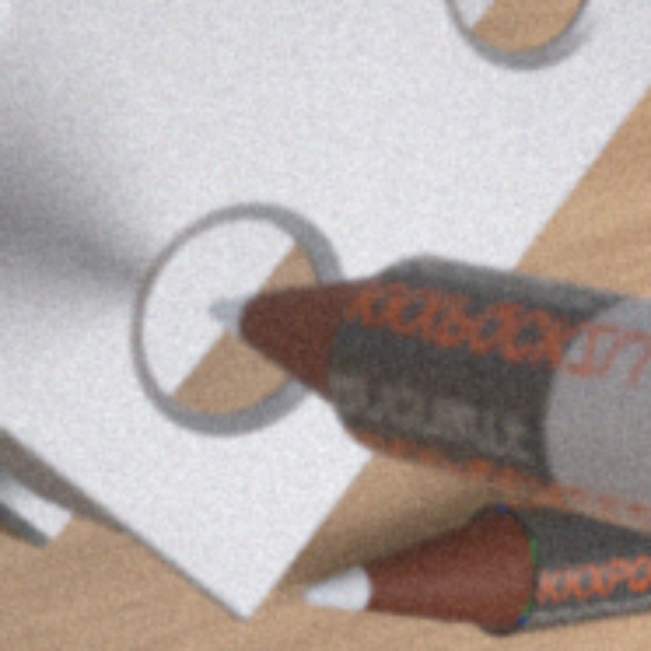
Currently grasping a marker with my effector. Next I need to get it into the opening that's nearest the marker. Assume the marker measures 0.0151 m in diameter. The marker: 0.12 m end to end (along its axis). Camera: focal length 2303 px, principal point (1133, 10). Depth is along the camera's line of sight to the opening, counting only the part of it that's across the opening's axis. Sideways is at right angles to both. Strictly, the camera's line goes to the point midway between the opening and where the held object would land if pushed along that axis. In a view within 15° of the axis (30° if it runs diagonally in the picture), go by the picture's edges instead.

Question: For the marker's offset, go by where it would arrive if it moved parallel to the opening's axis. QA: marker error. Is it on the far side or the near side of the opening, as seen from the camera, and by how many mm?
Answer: Near side, 5 mm
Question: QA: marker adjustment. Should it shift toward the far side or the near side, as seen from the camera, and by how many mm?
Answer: Far side, 5 mm
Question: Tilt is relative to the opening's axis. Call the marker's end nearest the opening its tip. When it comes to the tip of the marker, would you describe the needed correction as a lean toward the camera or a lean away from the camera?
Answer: Away
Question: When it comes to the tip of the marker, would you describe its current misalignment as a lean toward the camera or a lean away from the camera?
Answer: Toward
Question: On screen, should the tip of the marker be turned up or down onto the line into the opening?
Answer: up
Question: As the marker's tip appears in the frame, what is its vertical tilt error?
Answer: Tip tilted down
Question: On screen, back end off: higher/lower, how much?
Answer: Higher, 2°
